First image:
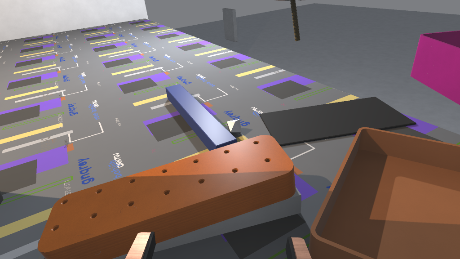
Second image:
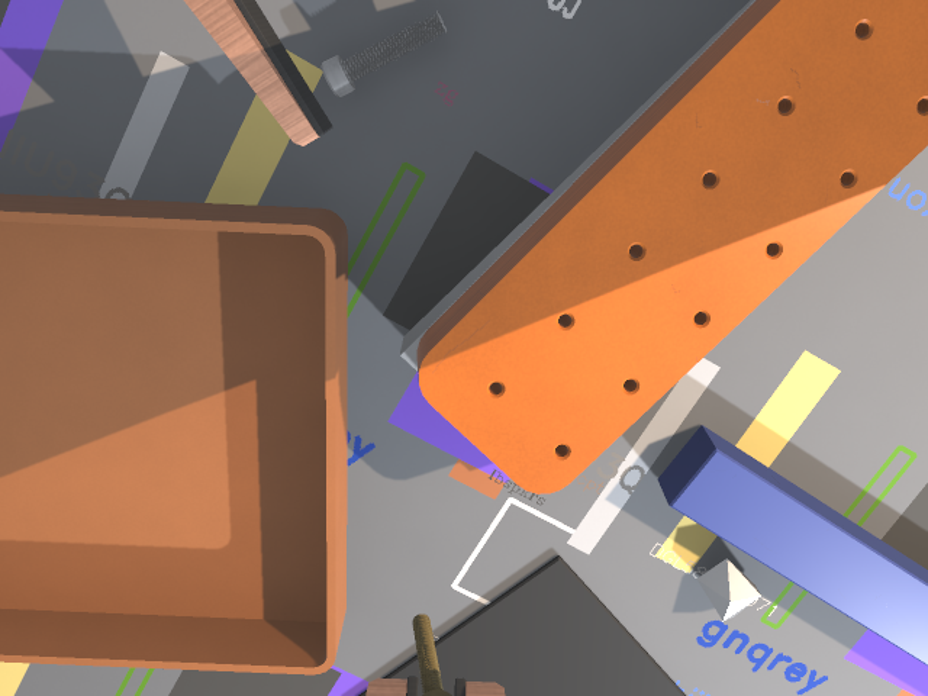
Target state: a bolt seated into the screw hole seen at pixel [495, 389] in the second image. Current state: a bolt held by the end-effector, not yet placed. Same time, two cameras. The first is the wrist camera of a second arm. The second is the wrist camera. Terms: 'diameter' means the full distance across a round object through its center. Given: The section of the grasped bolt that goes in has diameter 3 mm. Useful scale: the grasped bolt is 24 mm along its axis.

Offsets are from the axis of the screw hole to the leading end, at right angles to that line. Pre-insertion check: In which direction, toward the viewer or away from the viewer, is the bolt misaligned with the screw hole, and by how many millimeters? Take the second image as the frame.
Away from the viewer, 13 mm
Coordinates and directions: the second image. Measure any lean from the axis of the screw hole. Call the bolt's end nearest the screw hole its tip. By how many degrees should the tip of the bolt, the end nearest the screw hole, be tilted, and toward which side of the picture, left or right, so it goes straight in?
3.8° to the right
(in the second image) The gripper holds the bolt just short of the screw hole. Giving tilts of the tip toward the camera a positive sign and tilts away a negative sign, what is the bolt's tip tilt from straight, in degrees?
+1.8°
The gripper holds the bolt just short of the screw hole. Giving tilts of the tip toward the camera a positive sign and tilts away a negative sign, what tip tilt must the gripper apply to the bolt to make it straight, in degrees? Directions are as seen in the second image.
-1.8°
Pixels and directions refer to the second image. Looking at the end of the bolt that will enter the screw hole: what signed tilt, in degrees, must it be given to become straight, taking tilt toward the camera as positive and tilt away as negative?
-1.8°
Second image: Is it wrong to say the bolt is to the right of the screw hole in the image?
Yes
